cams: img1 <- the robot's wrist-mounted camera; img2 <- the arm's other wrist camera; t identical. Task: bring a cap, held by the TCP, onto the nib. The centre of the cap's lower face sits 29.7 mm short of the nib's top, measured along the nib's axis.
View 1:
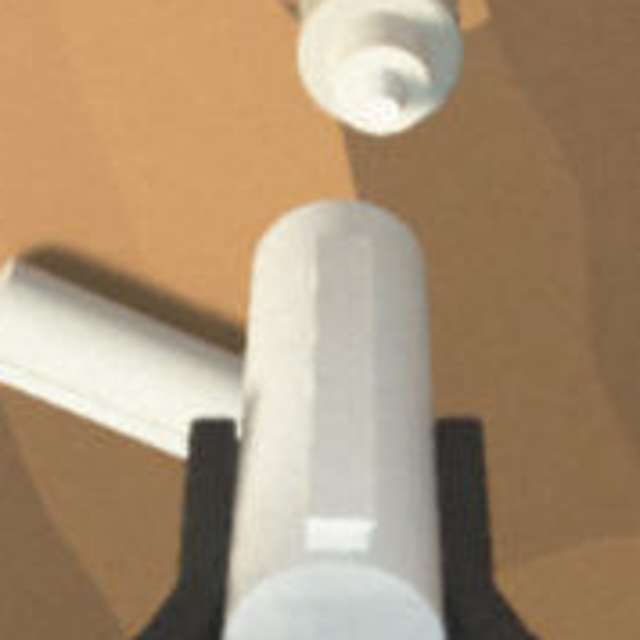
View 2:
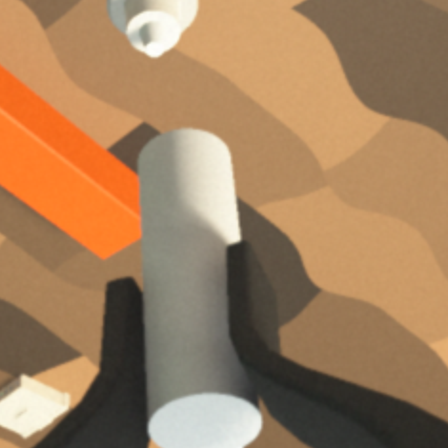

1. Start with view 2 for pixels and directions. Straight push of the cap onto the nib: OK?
No. Move the cap 3.8 mm left and 1.5 mm farther from the camera. Then slide it straight on.
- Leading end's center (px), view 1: [339, 272]
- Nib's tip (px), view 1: [382, 112]
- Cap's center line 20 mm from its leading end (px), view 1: [337, 406]
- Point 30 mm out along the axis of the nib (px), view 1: [388, 273]
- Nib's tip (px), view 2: [154, 49]
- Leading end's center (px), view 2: [184, 161]
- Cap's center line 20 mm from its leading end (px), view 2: [191, 258]
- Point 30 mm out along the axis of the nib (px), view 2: [160, 171]
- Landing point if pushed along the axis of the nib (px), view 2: [175, 41]
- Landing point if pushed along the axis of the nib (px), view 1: [340, 113]
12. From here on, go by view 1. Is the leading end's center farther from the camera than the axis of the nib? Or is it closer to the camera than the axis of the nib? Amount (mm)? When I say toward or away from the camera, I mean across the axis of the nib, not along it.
0.0 mm
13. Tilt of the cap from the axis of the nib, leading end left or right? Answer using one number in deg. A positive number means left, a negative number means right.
0
